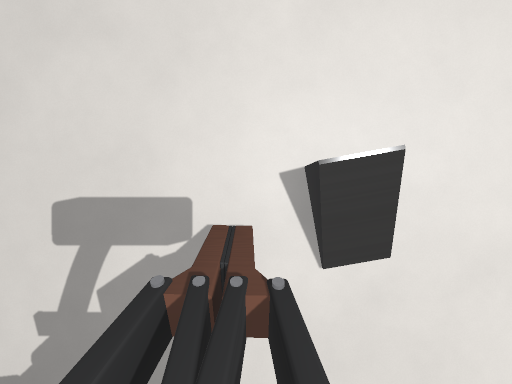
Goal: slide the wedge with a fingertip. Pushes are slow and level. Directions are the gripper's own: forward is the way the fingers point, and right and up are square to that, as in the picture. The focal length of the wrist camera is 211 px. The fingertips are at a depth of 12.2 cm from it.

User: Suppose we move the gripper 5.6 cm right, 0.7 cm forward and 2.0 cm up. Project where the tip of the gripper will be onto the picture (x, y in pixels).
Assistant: (330, 206)

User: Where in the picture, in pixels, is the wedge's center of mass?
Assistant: (351, 198)

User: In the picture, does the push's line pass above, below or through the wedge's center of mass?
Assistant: Through it

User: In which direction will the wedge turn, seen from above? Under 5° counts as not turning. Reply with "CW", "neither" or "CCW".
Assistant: neither

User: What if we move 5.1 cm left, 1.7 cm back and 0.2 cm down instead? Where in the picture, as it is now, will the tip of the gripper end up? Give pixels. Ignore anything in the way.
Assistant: (129, 264)
